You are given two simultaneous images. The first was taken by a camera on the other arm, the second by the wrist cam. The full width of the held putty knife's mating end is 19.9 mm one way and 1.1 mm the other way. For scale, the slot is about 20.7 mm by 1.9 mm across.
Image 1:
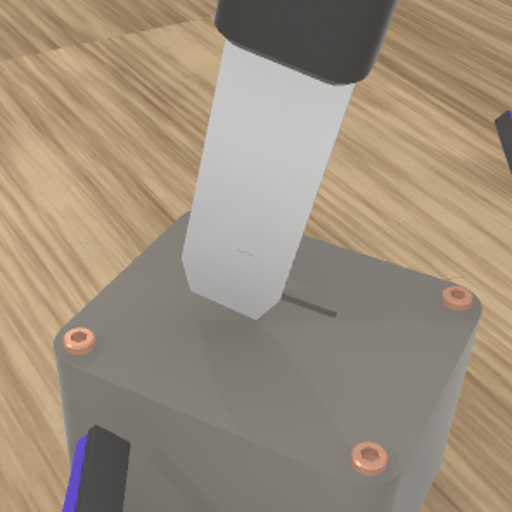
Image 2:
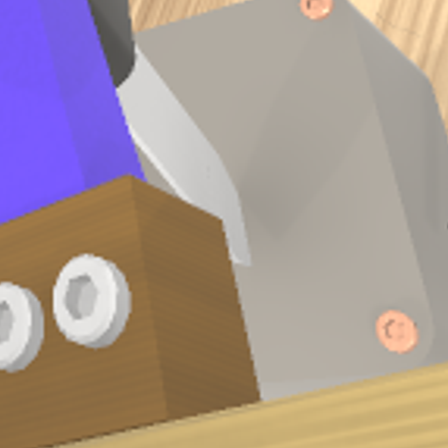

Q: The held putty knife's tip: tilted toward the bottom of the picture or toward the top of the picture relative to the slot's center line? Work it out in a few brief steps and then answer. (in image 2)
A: Tip at (243, 229)
50 mm back along its center line: (120, 71)
If it were straight, that would be at (92, 146)
The difference has a component of 80.0 px toward the top of the picture
At about 6.6 px/mm, that's 80.0 / 6.6 = 12.1 mm
Its tail end leans asin(12.1 / 50) = 14° that way, so its tip points toward the bottom of the picture
=> Down
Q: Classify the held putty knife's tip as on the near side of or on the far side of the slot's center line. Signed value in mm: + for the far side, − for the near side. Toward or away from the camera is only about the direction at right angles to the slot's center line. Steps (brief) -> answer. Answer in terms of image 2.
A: Image 2: tip at (243, 229), slot at (189, 190)
Image 1: tip at (223, 304), slot at (287, 297)
Let g be the gap along the axis, d the offset away from image 2's camera, and s the offset downward in image 2
s ≈ 1.3 mm
In image 2 it looks -10.7 mm out along the axis: 0.51 g + 0.86 d - 0.01 s = -10.7
In image 1 it looks -2.4 mm out along the axis: 0.78 g + 0.33 d + 0.53 s = -2.4
Solving: g = 1.7 mm, d = -13.5 mm
=> -13.5
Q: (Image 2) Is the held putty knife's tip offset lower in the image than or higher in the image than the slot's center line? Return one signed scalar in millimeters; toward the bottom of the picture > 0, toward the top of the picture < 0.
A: 1.3
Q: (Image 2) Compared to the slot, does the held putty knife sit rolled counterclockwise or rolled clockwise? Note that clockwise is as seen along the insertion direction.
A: Counterclockwise
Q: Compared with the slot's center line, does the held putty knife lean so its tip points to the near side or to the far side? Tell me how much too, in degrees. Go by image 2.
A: Near side, 3°
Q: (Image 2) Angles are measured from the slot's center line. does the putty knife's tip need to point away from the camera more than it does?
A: yes
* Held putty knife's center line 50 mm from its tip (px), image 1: (280, 96)
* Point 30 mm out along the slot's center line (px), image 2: (105, 144)
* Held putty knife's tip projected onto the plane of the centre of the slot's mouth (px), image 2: (247, 231)
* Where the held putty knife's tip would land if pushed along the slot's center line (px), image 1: (223, 311)
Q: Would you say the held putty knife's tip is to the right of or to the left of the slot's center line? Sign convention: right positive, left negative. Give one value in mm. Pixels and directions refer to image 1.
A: -12.4
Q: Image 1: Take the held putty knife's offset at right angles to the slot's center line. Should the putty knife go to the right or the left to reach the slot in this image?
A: The right
